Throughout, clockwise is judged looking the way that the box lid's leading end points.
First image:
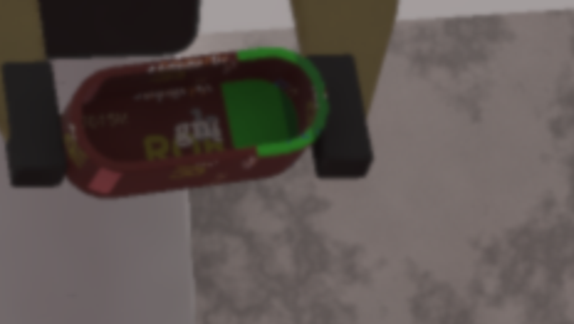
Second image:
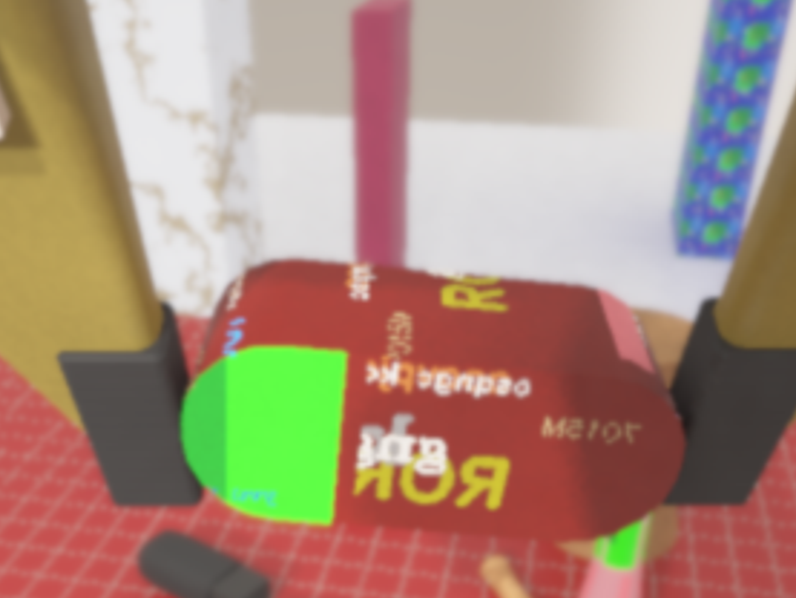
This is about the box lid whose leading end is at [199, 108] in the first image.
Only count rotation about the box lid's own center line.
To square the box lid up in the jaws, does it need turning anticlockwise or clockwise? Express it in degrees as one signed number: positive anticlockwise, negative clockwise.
5.7
